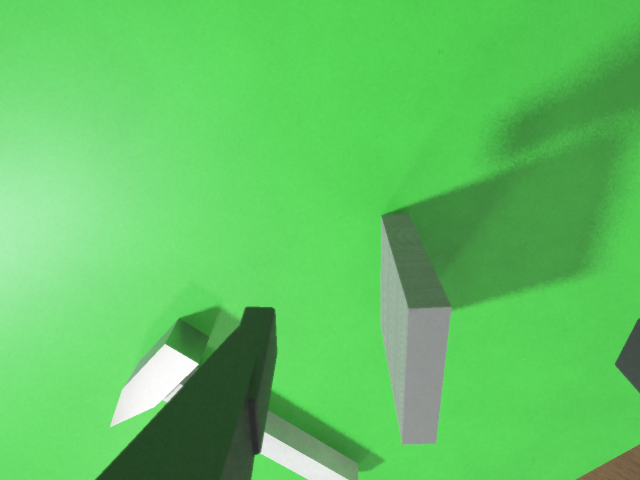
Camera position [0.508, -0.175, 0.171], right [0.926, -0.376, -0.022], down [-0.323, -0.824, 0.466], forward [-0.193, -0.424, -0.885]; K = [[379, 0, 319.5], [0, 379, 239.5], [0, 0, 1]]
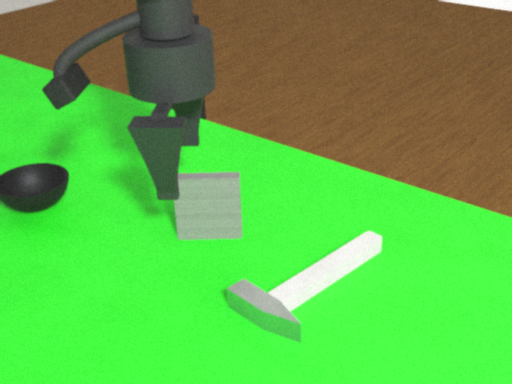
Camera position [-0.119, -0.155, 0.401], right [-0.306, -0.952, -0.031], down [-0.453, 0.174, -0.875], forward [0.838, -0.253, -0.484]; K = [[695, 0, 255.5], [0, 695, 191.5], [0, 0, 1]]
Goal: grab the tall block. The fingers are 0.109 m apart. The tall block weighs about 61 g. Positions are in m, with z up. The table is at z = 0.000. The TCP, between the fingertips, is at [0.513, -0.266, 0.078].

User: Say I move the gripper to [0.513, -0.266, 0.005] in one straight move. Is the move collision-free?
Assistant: Yes

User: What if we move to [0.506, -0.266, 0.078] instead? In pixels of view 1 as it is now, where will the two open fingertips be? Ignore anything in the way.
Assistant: [256, 337] and [600, 347]

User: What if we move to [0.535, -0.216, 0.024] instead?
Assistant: [291, 120] and [582, 127]

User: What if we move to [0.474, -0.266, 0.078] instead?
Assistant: [171, 364] and [496, 373]
